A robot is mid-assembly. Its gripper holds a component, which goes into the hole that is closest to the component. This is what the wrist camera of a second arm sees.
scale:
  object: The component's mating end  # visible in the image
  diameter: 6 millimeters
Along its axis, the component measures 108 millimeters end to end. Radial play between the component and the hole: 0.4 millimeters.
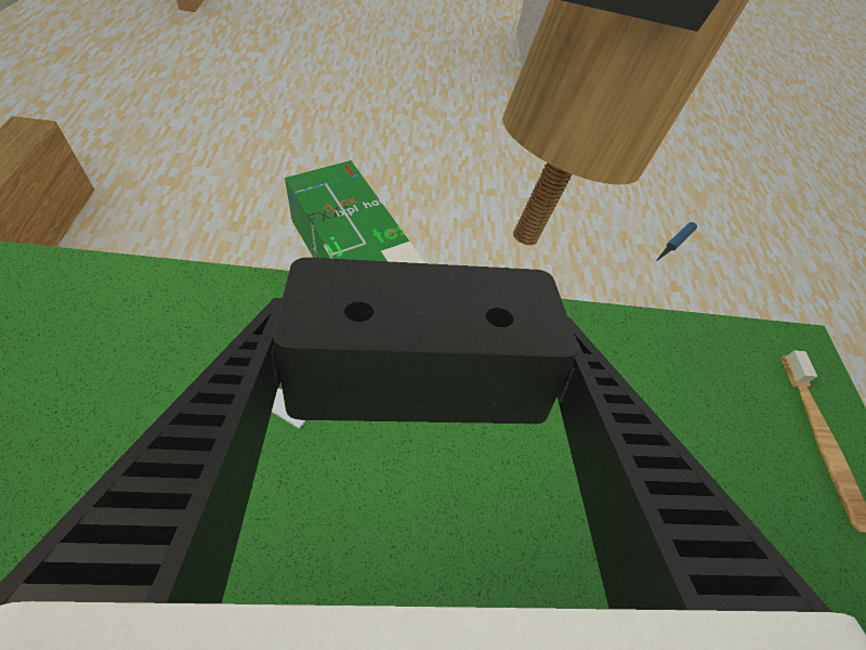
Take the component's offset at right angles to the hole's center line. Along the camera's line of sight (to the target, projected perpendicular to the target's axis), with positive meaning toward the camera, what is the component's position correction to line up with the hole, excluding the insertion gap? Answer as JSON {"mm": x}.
{"mm": 7}
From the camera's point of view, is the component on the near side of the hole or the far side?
The far side.
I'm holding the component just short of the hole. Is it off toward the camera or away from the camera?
It's off away from the camera.
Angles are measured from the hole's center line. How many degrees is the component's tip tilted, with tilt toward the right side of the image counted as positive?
-10°
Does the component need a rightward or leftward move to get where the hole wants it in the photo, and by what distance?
Leftward, 1 mm
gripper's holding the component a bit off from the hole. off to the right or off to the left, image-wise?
to the right
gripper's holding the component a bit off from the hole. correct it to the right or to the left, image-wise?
to the left
